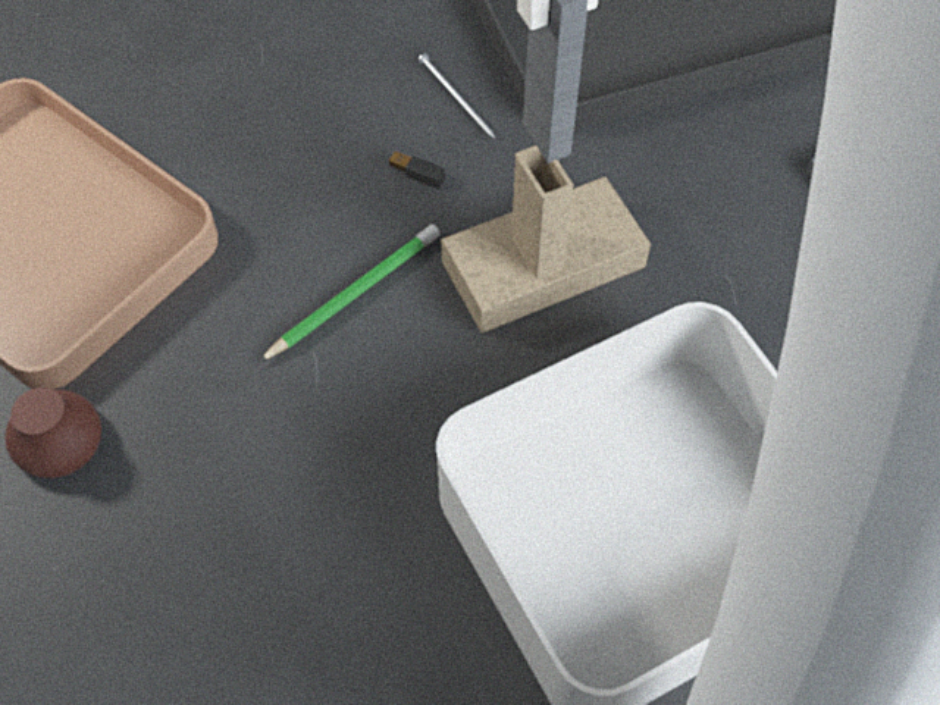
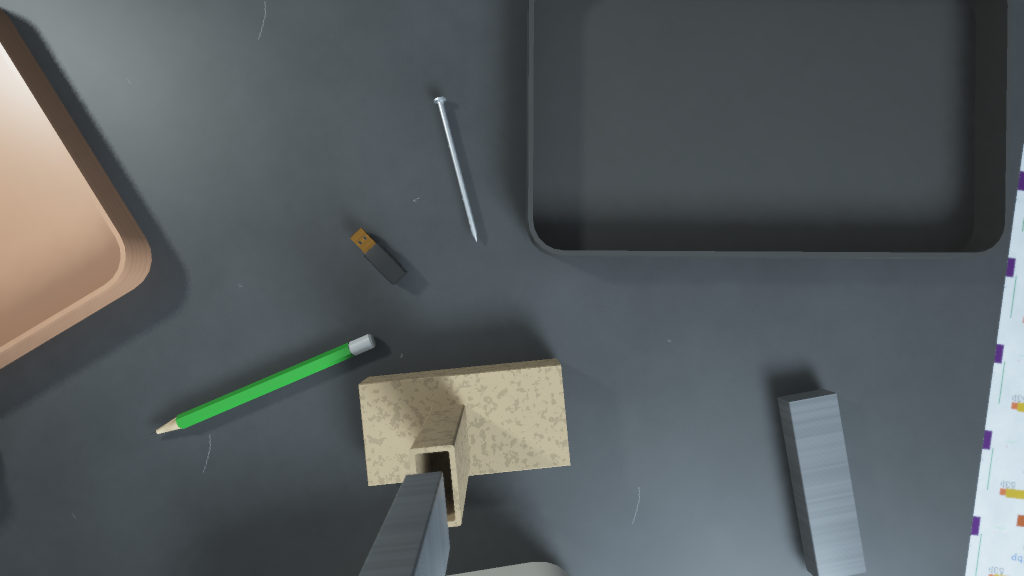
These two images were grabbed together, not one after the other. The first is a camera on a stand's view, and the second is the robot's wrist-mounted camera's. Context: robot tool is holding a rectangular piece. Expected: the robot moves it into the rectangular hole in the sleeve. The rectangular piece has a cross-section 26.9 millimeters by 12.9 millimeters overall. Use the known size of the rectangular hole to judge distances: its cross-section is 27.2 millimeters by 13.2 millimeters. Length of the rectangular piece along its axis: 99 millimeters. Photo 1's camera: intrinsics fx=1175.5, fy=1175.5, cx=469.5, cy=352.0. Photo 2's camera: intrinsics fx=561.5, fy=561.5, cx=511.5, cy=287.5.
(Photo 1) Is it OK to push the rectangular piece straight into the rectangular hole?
Yes. It's lined up and straight, so slide it straight in.
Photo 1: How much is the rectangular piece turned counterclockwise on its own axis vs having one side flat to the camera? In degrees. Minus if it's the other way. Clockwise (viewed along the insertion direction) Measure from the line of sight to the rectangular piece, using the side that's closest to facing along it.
31
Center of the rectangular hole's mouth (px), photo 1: [544, 170]
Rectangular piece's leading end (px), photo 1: [546, 139]
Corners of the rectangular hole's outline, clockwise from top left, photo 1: [520, 155], [543, 146], [568, 185], [544, 194]
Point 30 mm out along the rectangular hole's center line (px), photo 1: [547, 130]
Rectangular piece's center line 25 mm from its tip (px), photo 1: [549, 103]
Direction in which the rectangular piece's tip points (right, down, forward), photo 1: [0.00, 0.51, 0.86]
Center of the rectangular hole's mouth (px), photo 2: [435, 487]
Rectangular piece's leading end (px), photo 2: [427, 512]
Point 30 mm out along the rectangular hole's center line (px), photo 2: [425, 520]
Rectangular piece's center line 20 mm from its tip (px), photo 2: [419, 538]
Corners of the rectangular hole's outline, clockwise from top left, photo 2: [414, 454], [448, 450], [455, 520], [421, 524]
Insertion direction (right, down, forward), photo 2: [-0.03, -0.01, 1.00]
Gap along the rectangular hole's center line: 23 mm
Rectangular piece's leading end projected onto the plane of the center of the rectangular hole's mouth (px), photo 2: [435, 487]
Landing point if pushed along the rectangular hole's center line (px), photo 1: [544, 169]
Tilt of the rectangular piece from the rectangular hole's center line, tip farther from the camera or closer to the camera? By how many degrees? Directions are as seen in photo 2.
0 degrees
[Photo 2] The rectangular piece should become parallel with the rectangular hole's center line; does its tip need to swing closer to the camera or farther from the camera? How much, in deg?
0 degrees
